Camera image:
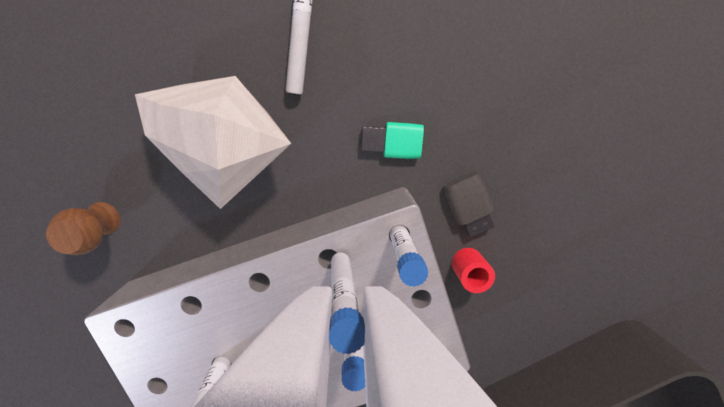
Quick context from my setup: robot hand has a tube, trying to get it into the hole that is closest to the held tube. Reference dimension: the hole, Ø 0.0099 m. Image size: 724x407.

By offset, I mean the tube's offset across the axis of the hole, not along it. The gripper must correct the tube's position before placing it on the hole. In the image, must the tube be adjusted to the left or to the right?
To the left
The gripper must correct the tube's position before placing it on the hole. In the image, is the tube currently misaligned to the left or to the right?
To the right
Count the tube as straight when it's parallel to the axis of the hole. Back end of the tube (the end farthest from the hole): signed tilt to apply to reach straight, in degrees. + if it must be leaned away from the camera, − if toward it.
7°
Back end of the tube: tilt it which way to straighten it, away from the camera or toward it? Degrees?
Away from the camera, 7°
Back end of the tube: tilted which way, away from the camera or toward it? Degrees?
Toward the camera, 7°
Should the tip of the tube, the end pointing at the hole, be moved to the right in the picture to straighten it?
Yes
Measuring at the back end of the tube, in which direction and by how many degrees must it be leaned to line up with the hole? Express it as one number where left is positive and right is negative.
+2°
